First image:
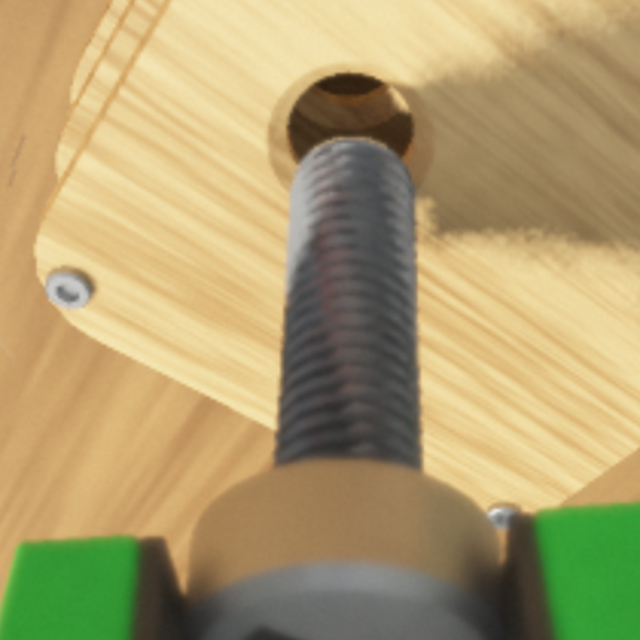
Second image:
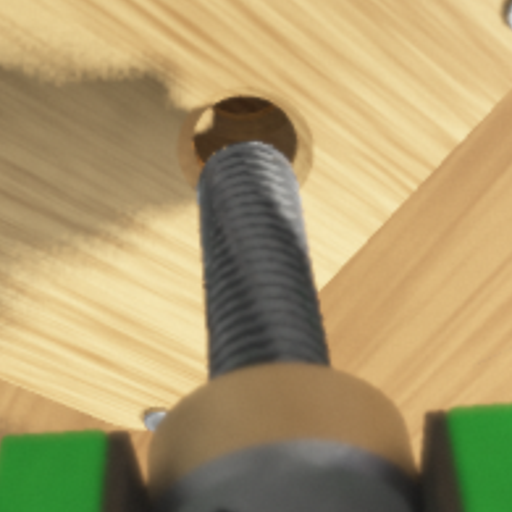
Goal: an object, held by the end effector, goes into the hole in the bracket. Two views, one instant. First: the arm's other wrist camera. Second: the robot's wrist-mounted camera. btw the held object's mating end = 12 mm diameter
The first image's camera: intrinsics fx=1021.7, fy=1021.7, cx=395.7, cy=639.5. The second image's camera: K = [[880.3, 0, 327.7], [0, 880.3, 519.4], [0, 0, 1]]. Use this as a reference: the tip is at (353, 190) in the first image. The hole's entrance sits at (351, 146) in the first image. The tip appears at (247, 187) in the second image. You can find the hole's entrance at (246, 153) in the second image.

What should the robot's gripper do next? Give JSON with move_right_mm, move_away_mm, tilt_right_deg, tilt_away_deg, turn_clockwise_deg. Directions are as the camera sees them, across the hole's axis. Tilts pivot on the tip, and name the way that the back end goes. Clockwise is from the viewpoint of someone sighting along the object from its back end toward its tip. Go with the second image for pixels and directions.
{"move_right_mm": 0.1, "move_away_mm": 0.1, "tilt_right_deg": -2, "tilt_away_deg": 2, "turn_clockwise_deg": 0}
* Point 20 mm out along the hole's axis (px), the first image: (355, 280)
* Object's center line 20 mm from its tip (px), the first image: (350, 341)
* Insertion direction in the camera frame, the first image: [-0.04, -0.85, 0.53]
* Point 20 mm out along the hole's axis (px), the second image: (253, 260)
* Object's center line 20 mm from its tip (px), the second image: (260, 296)
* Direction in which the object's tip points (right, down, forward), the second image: [-0.12, -0.79, 0.60]
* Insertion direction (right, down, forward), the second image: [-0.09, -0.81, 0.58]
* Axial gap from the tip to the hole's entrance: 7 mm
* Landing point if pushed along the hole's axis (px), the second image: (245, 152)
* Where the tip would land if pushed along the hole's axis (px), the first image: (352, 147)
